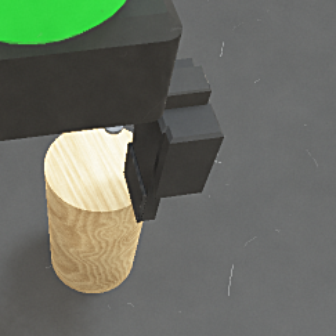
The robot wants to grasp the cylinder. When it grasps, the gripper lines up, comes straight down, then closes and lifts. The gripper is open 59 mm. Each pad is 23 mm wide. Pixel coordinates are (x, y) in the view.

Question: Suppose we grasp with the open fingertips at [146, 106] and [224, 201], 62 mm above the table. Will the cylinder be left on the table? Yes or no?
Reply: Yes
